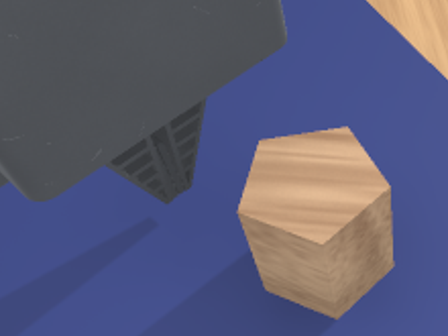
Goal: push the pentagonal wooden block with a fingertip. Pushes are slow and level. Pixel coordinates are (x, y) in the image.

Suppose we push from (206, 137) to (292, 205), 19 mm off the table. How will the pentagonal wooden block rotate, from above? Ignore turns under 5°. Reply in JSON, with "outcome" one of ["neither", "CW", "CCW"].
{"outcome": "neither"}
